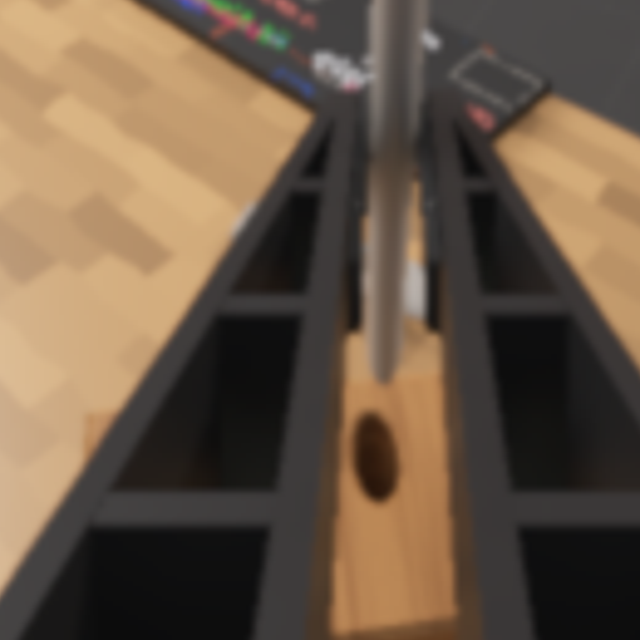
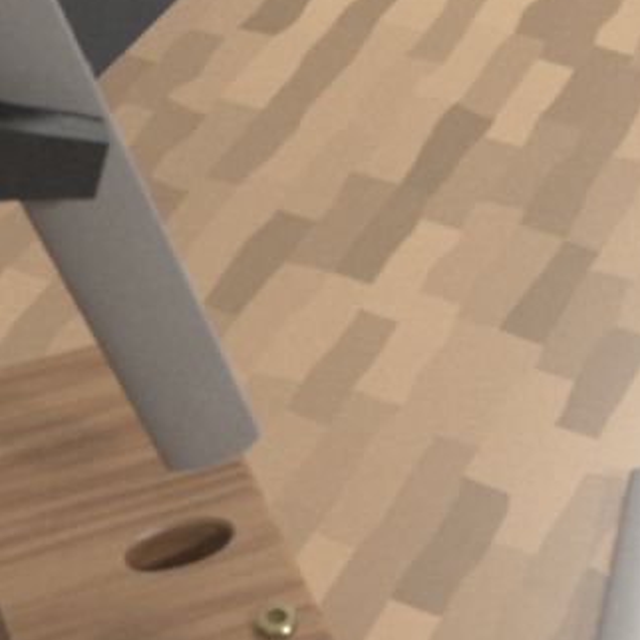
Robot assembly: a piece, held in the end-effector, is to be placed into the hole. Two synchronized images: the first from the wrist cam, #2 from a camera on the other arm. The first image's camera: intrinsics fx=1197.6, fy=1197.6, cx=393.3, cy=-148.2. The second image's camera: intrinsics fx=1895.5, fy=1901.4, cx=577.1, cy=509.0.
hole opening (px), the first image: [375, 454]
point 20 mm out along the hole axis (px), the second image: [160, 425]
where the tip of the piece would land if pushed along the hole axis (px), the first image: [384, 418]
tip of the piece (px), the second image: [213, 448]
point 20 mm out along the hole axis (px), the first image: [375, 356]
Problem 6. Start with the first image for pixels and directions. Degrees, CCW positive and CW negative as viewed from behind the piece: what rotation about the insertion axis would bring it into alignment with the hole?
8°
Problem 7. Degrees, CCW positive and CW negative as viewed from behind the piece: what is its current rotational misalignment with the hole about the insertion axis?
-8°
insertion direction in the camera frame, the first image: [0.00, 0.87, 0.49]
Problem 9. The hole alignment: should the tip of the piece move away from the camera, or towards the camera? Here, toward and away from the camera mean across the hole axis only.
towards
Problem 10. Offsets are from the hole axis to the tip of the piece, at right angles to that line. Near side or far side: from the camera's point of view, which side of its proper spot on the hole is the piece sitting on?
Far side
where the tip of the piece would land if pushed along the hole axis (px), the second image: [223, 542]
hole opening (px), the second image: [177, 544]
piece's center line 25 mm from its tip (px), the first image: [388, 248]
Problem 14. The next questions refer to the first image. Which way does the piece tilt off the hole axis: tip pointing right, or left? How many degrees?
1 degree left
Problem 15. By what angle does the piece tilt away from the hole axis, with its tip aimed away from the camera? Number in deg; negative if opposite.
14
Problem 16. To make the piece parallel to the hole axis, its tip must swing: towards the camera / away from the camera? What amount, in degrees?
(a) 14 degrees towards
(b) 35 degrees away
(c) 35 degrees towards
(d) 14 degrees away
a
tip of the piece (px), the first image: [384, 341]
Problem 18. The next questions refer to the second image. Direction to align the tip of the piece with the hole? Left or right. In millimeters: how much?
5 mm left
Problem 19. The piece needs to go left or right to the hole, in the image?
Left
